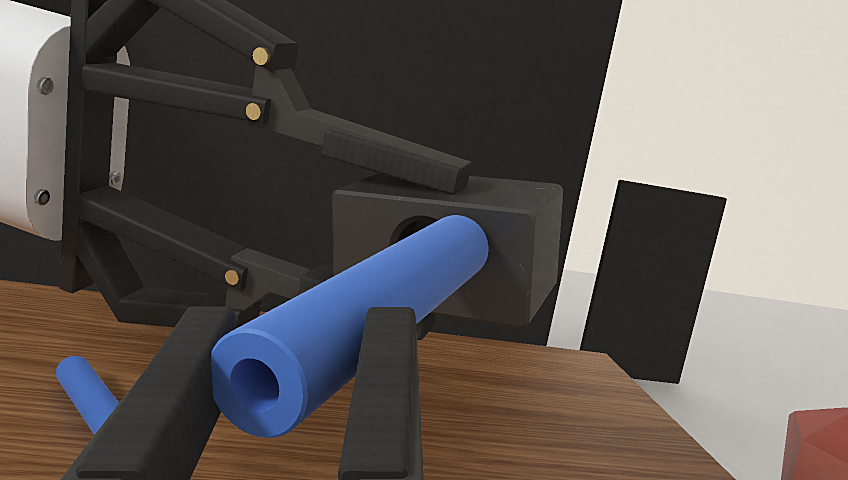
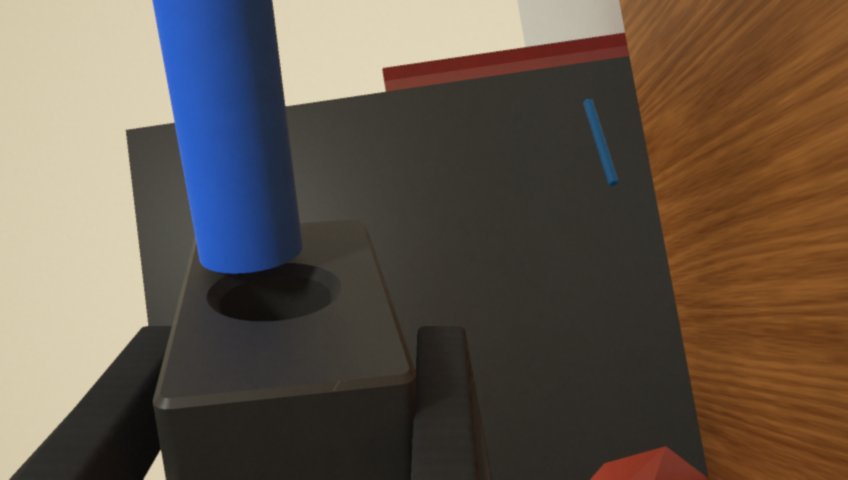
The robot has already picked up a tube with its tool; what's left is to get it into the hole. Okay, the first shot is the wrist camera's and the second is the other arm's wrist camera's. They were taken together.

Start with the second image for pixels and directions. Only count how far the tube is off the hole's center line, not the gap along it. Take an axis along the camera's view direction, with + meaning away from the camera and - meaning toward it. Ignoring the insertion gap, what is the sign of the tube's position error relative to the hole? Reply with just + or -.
+
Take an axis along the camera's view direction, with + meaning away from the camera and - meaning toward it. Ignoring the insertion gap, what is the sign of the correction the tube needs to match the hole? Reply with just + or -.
-
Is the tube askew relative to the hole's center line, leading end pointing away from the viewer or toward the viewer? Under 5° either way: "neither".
neither
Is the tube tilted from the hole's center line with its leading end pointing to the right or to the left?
right
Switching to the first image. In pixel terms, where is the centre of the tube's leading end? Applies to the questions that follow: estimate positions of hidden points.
(457, 246)
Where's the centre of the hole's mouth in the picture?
(423, 252)
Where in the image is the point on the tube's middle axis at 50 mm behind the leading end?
(373, 303)
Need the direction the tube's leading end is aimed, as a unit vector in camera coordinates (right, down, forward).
[0.34, -0.21, 0.92]
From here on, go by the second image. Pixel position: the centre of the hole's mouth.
(275, 289)
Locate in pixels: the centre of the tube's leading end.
(251, 252)
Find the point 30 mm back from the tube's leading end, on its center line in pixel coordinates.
(222, 60)
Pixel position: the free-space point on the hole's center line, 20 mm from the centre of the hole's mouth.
(264, 160)
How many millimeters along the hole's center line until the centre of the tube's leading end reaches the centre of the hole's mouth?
2 mm
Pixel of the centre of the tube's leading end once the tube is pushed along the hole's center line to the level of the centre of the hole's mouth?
(253, 264)
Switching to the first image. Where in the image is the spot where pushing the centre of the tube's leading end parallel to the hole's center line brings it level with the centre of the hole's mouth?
(460, 244)
